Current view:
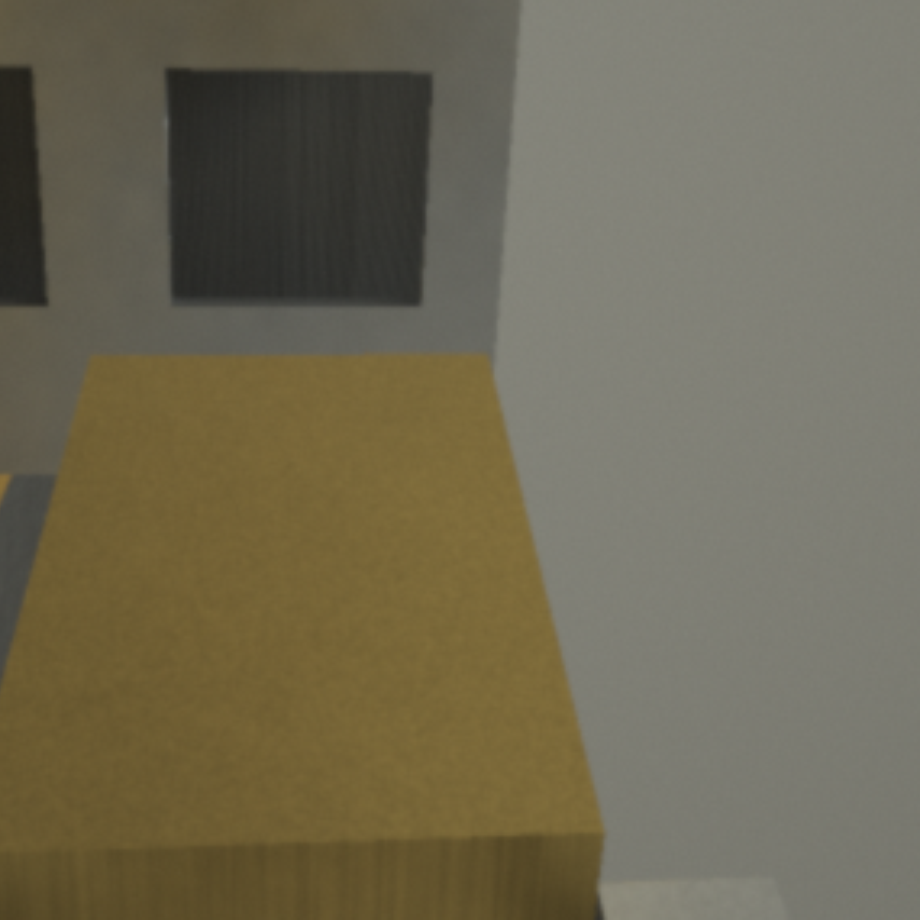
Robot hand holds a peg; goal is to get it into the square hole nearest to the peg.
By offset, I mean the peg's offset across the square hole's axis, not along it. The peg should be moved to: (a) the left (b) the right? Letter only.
b
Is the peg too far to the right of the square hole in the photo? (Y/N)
N
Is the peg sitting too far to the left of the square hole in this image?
Yes
